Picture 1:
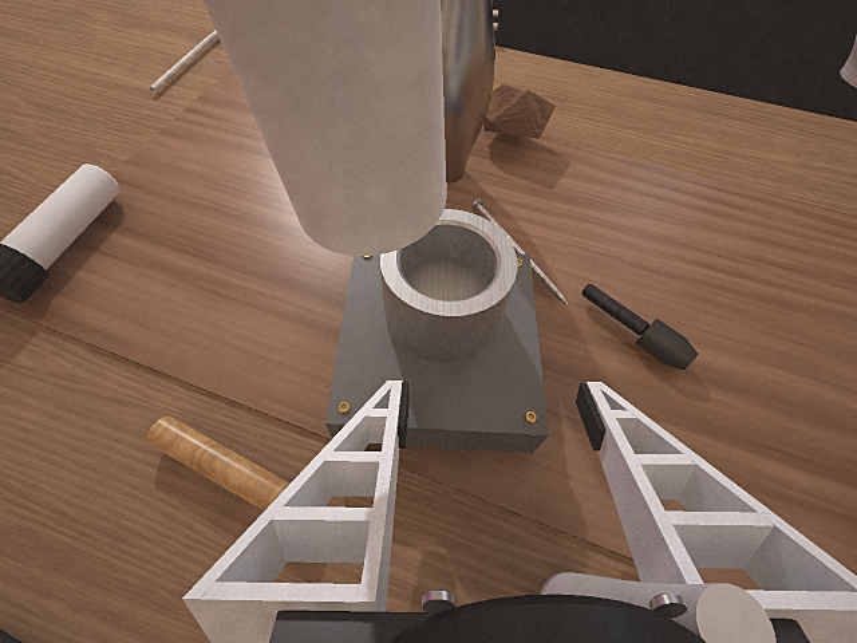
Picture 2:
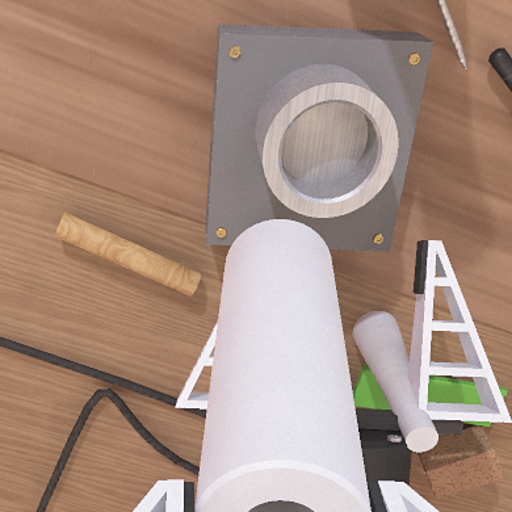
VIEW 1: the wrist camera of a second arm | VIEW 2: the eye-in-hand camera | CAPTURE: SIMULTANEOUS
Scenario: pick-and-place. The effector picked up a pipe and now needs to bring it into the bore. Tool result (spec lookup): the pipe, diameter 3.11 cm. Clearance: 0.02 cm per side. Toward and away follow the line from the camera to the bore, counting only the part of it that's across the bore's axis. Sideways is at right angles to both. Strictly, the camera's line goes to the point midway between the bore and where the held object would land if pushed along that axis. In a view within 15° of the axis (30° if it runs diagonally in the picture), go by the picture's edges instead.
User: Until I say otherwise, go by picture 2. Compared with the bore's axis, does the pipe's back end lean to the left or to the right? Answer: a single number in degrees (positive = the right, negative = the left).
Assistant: -5
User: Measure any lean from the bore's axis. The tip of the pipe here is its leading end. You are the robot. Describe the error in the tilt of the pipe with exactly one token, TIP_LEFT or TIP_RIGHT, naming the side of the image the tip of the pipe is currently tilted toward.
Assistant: TIP_RIGHT
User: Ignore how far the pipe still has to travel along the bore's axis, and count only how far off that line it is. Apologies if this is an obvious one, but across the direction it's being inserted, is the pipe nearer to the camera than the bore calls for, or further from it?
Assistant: further
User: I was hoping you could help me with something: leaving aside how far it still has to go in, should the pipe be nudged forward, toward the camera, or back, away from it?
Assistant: forward
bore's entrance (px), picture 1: (448, 258)
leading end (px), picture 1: (371, 197)
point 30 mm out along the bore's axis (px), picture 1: (457, 183)
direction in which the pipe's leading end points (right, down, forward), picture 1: [0.06, 0.52, 0.85]
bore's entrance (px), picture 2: (329, 153)
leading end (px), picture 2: (278, 269)
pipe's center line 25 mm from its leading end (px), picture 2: (278, 310)
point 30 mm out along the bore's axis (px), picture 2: (346, 183)
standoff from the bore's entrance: 43.6 mm
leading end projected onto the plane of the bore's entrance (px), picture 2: (264, 215)
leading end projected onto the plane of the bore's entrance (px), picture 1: (382, 312)
